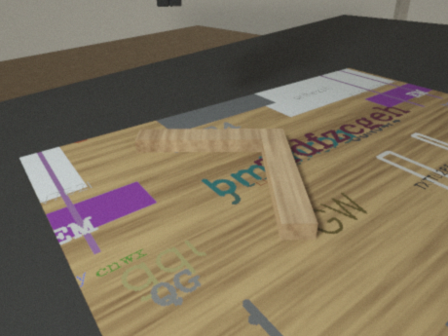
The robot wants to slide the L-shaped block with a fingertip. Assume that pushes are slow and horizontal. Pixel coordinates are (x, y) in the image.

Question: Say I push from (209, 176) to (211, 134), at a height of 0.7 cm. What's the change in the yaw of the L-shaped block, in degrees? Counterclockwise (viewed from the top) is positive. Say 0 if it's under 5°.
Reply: -8
